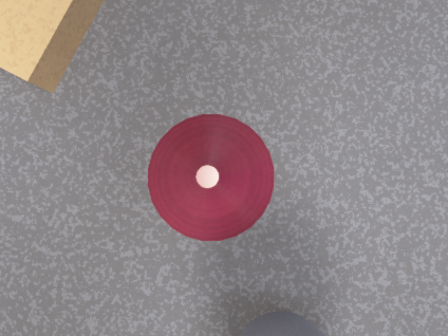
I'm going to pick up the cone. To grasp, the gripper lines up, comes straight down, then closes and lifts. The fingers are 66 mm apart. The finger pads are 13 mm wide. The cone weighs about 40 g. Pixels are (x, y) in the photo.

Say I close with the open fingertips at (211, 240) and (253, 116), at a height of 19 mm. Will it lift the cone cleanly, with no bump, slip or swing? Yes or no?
No
